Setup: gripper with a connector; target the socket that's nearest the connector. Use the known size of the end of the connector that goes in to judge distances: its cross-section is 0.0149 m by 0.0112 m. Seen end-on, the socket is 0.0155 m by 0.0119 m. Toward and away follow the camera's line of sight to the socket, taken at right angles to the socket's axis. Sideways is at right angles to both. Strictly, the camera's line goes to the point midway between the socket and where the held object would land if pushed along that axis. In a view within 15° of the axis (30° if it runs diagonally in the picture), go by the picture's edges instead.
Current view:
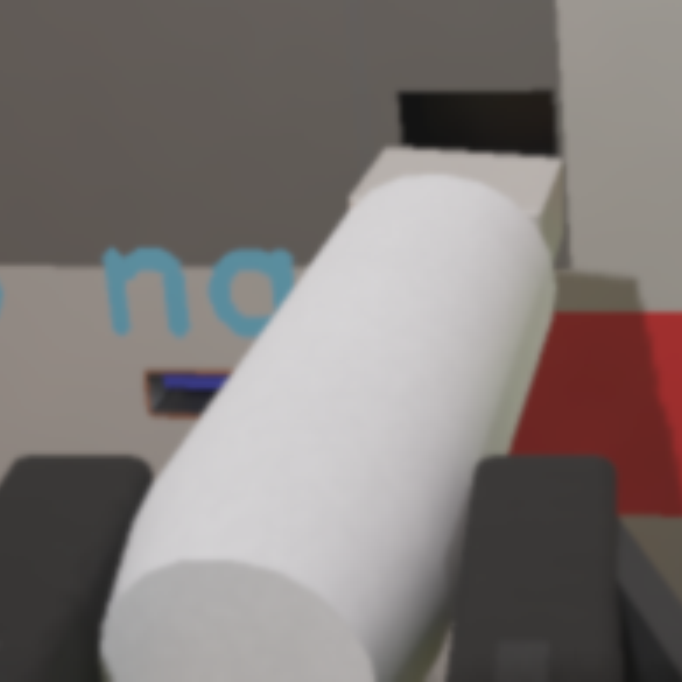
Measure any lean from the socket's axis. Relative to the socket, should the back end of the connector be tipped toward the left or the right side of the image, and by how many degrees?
Toward the right side, 2 degrees

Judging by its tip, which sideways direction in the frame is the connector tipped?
Right

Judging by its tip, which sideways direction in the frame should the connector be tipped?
Left

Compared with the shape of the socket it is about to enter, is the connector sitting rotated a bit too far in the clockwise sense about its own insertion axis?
Yes

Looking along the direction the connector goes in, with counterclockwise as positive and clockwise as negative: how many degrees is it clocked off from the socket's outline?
-3°

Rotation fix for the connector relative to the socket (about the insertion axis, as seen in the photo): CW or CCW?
CCW

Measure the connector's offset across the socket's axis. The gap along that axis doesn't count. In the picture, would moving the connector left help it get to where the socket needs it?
Yes

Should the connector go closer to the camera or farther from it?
Farther

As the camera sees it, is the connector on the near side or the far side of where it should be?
the near side

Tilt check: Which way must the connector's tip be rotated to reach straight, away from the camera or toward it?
The tip must be rotated 2° away from the camera.

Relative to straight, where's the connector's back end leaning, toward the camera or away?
It's leaning away from the camera.

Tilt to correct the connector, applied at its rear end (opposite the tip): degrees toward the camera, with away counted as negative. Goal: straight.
2°
